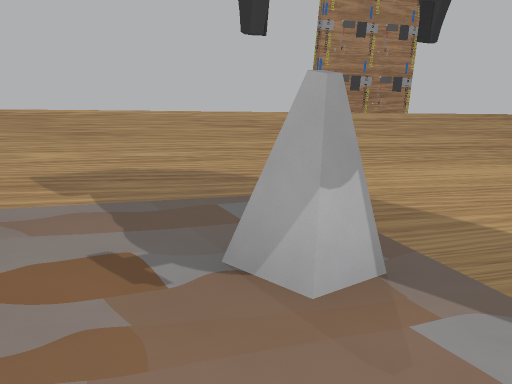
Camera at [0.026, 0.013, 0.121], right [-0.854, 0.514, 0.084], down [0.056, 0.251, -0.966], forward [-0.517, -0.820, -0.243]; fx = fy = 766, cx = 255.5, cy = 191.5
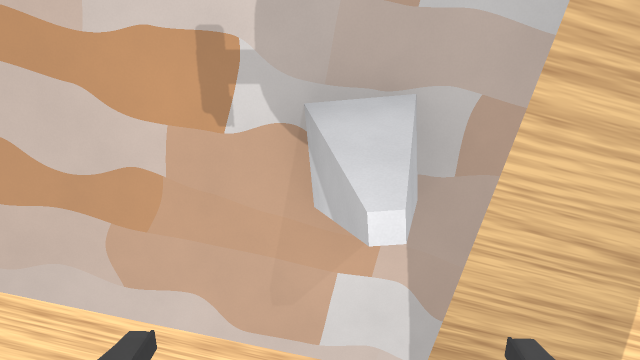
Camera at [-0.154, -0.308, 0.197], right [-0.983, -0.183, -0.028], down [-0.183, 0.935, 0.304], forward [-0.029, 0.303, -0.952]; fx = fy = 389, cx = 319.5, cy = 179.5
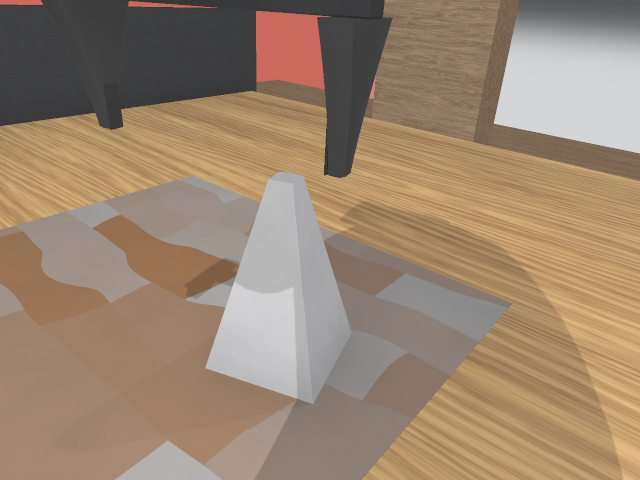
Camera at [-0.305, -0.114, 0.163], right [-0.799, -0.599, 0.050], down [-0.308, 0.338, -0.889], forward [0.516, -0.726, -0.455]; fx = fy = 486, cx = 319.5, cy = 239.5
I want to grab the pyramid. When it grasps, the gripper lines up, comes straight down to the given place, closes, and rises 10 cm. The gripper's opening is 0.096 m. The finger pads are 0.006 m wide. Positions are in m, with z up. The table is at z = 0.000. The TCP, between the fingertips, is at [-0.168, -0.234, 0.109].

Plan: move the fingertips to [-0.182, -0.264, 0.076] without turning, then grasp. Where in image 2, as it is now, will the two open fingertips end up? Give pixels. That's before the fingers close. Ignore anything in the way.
[244, 206] and [535, 209]

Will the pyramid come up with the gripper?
Yes

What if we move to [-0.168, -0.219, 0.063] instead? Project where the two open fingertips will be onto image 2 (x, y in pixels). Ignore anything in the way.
[202, 291] and [443, 295]

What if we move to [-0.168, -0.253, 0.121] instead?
[137, 311] and [555, 319]

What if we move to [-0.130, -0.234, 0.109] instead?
[21, 315] and [371, 322]

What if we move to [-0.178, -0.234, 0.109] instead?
[194, 345] and [543, 352]
